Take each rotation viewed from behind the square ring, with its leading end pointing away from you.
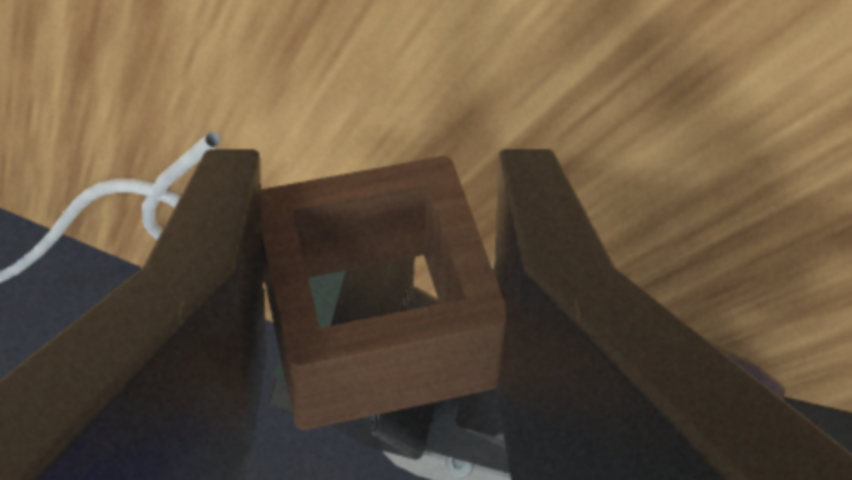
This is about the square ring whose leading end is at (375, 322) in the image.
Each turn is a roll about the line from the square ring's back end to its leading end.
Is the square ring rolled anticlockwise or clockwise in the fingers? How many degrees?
anticlockwise, 13.6°
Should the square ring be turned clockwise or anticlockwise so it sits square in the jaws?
clockwise
